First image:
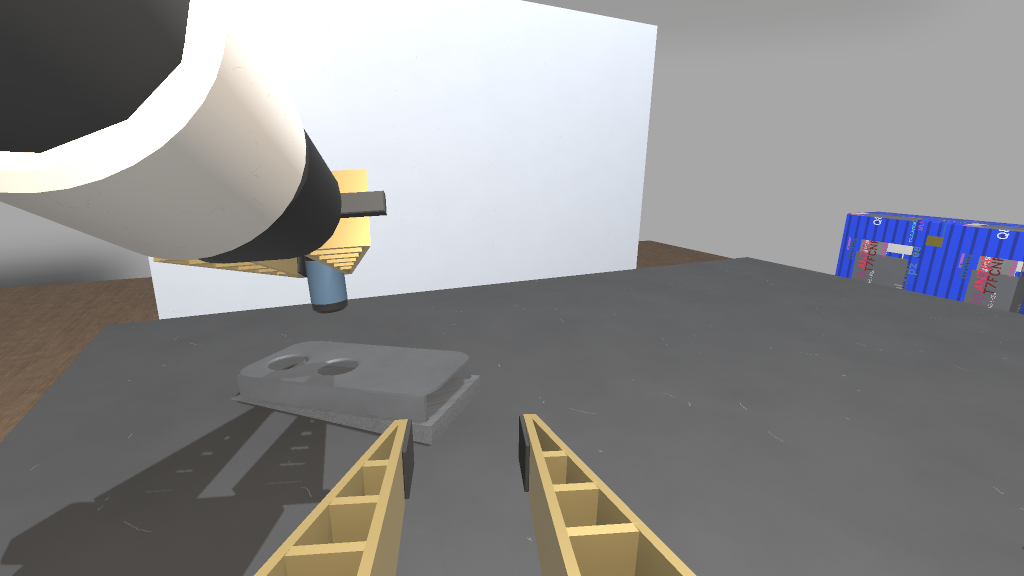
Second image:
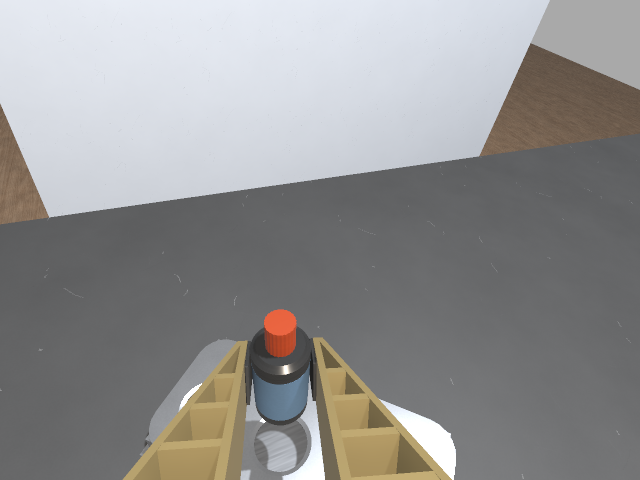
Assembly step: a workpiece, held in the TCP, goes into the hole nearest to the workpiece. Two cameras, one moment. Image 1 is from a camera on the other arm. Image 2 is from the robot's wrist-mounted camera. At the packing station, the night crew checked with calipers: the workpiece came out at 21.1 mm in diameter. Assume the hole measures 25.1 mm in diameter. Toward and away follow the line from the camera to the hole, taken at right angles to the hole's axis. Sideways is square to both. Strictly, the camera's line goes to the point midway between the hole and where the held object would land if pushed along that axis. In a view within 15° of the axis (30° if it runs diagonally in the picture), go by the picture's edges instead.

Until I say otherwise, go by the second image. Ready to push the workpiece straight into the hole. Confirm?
Yes. It's lined up and straight, so push it straight in.
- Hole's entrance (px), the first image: [338, 366]
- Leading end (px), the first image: [330, 309]
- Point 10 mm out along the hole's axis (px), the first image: [335, 351]
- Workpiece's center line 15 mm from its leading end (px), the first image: [327, 285]
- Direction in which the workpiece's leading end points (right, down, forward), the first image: [0.05, 0.97, 0.23]
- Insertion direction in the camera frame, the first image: [0.05, 0.97, 0.23]
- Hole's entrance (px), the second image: [280, 441]
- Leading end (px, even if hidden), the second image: [281, 401]
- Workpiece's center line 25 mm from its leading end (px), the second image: [280, 368]
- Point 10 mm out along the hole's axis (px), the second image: [280, 432]
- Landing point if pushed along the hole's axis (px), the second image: [282, 440]
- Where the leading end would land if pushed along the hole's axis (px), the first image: [339, 366]
